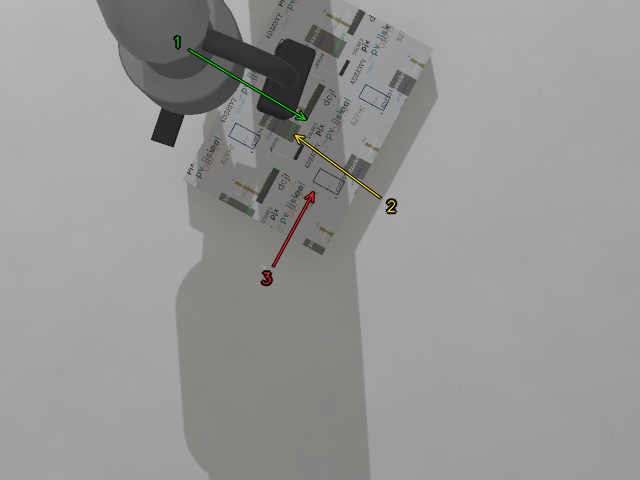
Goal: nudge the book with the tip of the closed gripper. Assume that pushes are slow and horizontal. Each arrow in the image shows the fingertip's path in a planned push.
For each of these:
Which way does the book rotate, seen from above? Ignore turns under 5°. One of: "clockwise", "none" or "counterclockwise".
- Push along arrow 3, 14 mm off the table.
counterclockwise
